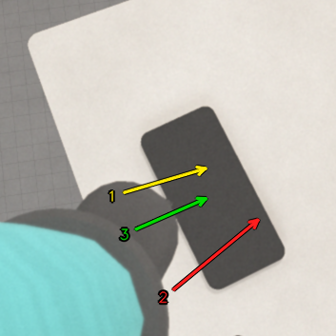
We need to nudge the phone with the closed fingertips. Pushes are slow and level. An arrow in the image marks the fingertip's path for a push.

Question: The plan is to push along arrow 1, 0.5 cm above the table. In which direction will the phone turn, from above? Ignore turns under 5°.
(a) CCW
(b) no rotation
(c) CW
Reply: c
